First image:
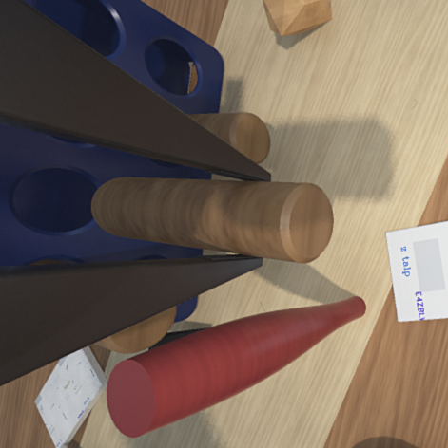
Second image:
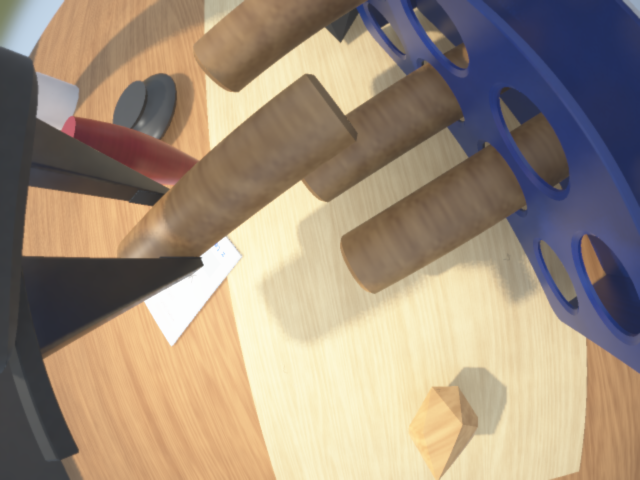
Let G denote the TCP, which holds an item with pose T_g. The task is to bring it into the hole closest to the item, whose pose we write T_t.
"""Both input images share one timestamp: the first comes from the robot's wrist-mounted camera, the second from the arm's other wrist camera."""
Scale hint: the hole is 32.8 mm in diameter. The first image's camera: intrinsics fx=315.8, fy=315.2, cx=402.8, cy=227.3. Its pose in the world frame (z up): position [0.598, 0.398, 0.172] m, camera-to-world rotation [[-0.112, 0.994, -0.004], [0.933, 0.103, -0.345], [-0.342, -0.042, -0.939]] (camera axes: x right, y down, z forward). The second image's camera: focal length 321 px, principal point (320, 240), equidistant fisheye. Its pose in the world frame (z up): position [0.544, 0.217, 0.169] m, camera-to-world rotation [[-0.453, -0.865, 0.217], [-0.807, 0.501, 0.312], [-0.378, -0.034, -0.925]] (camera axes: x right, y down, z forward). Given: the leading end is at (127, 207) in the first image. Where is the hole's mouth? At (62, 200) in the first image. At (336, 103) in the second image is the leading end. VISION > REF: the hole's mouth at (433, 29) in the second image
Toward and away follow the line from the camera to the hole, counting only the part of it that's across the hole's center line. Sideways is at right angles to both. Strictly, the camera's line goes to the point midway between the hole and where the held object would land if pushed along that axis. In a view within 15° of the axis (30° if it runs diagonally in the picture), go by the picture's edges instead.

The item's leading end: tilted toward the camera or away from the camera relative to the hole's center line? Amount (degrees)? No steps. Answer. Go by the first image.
Away, 1 deg
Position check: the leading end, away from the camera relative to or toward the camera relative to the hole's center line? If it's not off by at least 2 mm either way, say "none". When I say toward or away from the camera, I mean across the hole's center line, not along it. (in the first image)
Away
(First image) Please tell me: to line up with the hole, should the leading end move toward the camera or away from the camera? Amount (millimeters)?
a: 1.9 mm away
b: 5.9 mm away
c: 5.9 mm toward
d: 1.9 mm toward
c
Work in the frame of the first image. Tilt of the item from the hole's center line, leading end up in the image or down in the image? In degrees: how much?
Down, 1 deg
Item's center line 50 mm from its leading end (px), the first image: (199, 213)
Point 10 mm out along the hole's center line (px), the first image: (74, 202)
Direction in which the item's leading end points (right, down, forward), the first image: [-0.93, -0.08, 0.36]
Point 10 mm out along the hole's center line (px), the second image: (408, 44)
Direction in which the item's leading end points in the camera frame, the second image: [0.80, -0.52, -0.29]
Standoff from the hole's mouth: 40.7 mm
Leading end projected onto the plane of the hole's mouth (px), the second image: (435, 41)
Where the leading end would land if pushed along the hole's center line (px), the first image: (78, 201)
